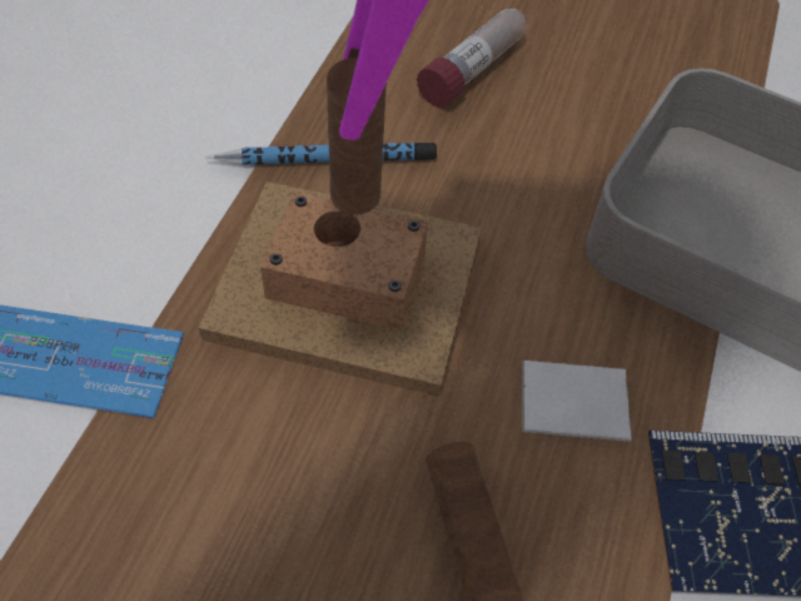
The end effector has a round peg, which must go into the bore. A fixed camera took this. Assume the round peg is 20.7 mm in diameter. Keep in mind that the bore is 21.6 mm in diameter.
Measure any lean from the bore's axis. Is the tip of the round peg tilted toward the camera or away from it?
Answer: away
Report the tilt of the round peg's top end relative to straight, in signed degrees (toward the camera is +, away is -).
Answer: +6°
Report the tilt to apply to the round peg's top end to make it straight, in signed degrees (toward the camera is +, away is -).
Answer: -6°
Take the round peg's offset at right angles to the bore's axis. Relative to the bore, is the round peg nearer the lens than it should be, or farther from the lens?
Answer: Nearer
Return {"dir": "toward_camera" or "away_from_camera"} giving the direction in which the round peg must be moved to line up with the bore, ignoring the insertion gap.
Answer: {"dir": "away_from_camera"}
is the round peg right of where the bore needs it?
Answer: yes
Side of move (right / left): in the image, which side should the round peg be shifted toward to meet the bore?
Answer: Left
